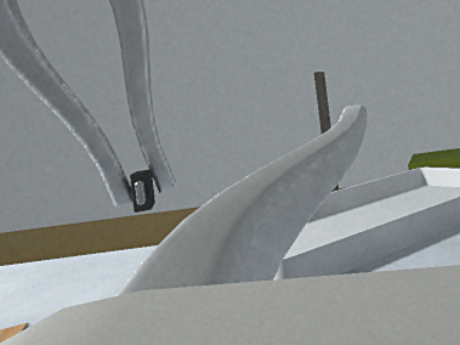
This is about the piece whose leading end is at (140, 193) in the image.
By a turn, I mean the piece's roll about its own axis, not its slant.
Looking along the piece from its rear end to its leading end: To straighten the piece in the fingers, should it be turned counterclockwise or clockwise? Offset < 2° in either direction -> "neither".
Clockwise
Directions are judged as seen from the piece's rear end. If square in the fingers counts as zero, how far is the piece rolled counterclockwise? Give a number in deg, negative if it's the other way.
14
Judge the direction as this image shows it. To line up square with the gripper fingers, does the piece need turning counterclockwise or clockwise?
Counterclockwise
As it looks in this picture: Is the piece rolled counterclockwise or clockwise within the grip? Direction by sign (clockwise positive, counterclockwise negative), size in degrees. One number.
14
